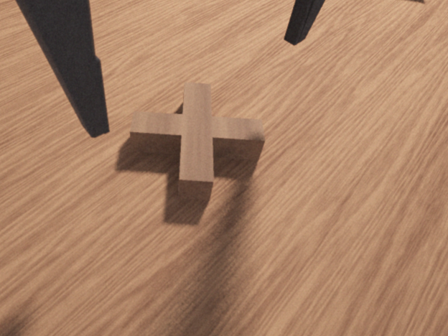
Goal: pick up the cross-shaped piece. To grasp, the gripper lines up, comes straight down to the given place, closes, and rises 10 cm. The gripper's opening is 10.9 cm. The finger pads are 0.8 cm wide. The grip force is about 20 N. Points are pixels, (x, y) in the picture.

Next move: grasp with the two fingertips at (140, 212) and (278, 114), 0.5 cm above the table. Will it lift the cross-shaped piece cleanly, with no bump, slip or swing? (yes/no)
yes
